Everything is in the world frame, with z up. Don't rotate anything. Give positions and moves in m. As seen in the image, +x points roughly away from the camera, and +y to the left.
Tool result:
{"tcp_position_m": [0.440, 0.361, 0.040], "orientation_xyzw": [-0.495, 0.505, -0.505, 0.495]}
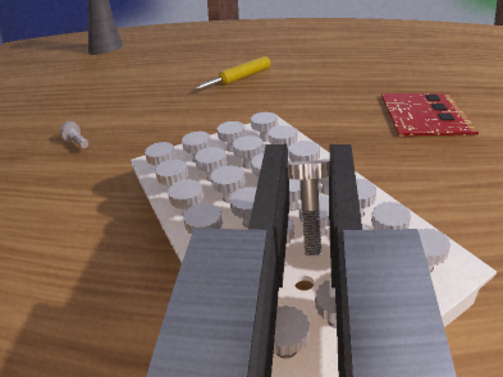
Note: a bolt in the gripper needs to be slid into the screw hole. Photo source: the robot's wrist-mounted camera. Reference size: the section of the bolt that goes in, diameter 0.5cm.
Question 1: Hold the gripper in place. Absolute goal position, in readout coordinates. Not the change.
[0.440, 0.361, 0.040]
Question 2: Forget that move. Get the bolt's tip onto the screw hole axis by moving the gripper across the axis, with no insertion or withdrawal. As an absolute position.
[0.436, 0.364, 0.040]
